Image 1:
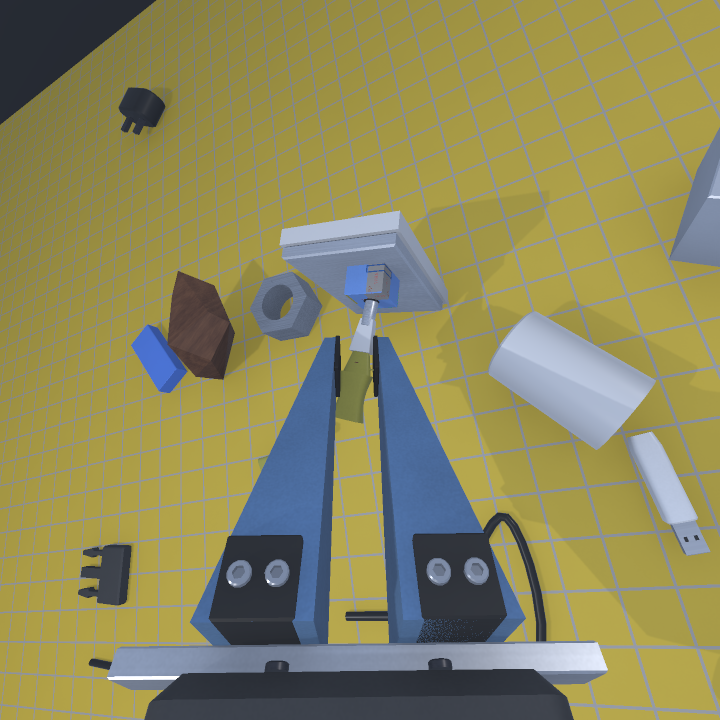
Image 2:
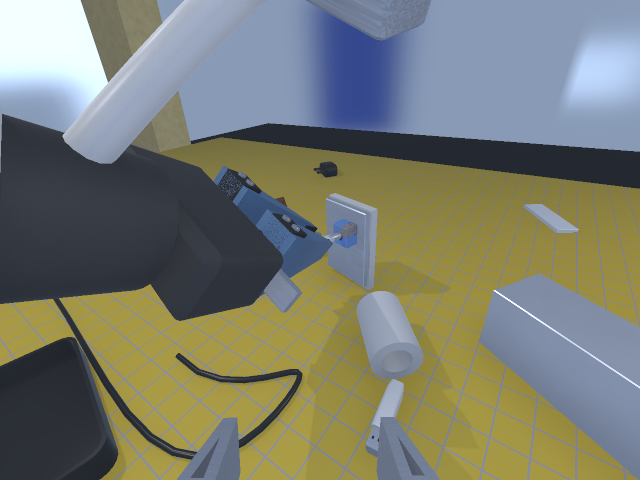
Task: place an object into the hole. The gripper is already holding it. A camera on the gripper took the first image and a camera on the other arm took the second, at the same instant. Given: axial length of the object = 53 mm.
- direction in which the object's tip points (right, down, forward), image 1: [0.21, -0.97, 0.11]
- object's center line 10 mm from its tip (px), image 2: (330, 238)
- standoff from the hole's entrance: 1.0 mm
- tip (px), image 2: (339, 235)
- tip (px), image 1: (372, 301)
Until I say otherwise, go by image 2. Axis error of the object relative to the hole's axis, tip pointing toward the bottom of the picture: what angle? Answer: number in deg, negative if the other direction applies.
+3.2
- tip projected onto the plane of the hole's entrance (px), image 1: (372, 299)
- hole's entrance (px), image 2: (339, 235)
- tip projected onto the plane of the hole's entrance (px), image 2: (340, 234)
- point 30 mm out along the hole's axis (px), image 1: (365, 366)
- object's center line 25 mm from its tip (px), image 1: (360, 356)
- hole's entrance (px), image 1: (371, 301)
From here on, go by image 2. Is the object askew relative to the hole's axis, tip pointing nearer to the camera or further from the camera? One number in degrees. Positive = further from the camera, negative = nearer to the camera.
-7.5
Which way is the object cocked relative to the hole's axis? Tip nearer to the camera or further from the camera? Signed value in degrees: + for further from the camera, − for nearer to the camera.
-7.5
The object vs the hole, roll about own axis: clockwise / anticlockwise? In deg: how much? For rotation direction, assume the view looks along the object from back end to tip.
Unclear from this view: probably between 10.0° clockwise and 17.0° anticlockwise. I'd look again from closer, or from another side.
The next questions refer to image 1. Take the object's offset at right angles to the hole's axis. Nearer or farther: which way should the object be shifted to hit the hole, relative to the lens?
Farther
